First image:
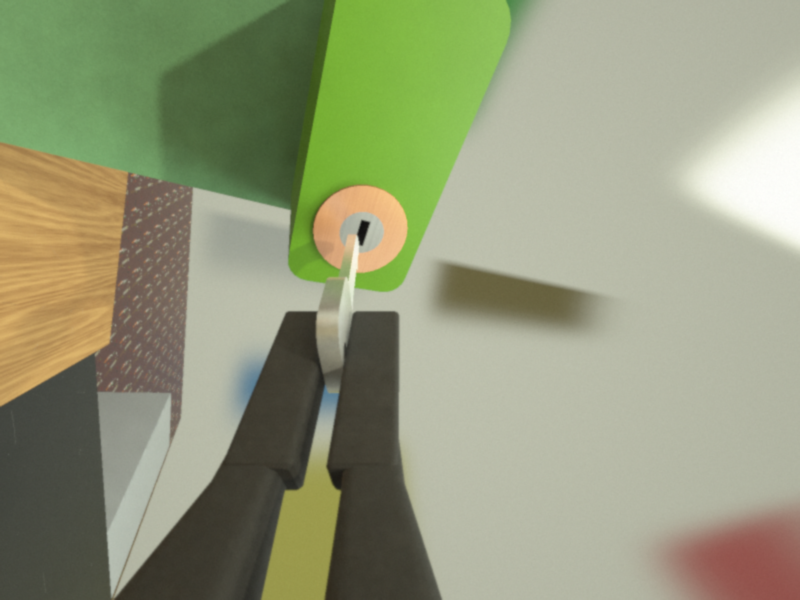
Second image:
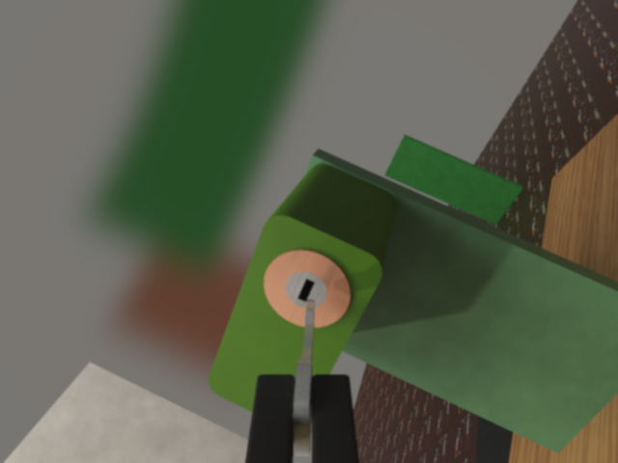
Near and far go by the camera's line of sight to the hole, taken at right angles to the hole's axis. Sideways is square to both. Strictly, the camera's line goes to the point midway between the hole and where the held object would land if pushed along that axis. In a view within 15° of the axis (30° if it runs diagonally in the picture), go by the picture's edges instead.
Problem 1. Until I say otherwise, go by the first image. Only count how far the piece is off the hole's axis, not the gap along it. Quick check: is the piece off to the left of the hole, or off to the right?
It's off to the left.
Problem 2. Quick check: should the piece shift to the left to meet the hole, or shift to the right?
It should shift to the right.
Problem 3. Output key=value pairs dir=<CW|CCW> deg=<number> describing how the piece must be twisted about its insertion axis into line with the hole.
dir=CW deg=21
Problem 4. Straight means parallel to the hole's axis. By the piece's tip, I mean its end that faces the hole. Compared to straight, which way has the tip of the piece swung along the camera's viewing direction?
Away from the camera
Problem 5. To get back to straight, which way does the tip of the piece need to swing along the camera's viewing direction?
Toward the camera
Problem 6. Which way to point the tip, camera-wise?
Toward the camera.
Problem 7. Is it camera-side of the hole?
Yes.
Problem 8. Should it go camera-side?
No.
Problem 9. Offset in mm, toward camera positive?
0.9 mm
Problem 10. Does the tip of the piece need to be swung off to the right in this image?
No.
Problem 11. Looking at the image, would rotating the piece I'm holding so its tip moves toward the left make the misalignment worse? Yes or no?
No
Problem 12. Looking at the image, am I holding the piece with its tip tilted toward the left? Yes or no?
No
